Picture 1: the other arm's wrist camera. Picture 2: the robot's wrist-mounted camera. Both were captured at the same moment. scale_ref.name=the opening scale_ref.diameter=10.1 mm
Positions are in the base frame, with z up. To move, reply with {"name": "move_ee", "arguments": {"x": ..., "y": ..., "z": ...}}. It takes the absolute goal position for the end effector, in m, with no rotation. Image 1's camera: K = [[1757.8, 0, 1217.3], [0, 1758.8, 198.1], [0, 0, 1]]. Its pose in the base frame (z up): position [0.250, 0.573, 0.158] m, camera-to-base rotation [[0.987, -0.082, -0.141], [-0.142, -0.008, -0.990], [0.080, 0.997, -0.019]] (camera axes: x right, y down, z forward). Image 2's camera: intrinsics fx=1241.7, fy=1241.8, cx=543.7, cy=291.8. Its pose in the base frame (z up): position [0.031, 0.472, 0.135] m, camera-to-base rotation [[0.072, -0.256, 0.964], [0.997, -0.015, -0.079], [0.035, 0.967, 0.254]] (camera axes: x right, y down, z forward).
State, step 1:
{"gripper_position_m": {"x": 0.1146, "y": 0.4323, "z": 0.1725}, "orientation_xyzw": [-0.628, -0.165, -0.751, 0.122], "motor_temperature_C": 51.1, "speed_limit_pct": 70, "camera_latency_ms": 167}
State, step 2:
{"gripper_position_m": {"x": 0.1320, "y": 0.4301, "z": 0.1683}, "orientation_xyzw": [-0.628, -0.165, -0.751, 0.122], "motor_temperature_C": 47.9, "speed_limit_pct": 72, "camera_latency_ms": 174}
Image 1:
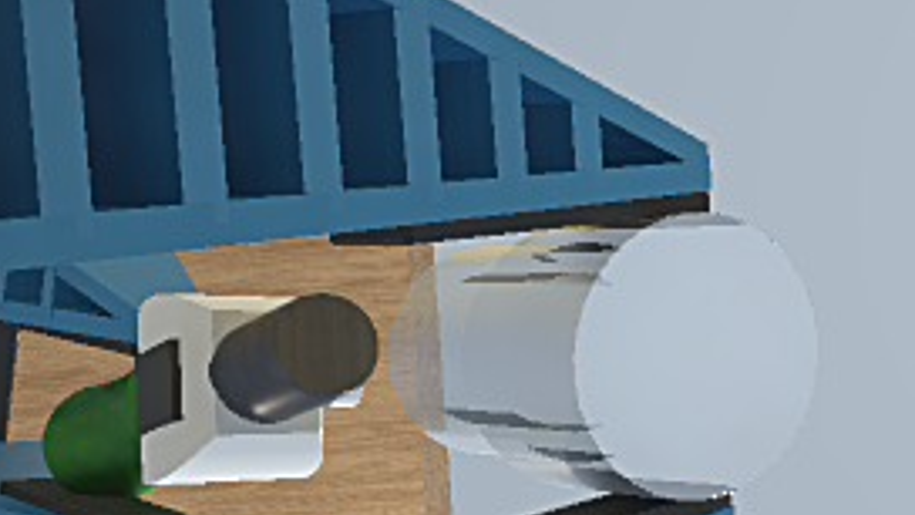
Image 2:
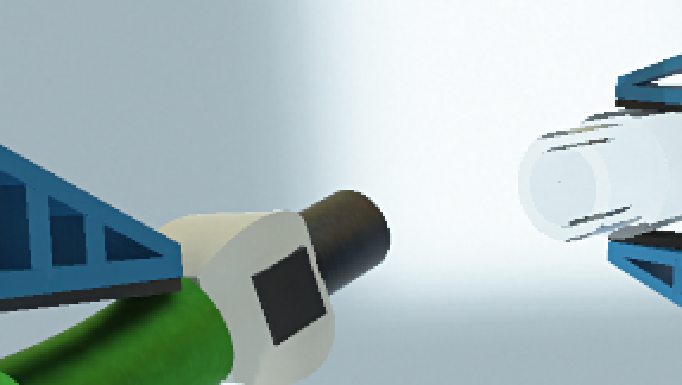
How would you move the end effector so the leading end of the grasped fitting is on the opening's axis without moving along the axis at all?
{"name": "move_ee", "arguments": {"x": 0.1299, "y": 0.4338, "z": 0.1678}}
